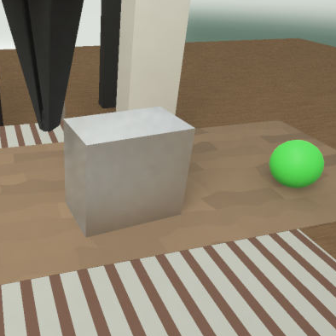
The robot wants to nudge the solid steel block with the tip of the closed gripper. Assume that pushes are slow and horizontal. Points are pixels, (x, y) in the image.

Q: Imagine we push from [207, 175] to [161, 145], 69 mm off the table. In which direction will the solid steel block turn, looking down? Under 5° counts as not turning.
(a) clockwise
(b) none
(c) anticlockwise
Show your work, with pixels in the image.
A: In the image, it goes mostly left.
The center of mass is at [124, 168]. Projected to the push's height, it's at [126, 149].
The push's line passes above the center of mass.
Pushing left, above the center of mass, turns it counterclockwise.
Answer: c
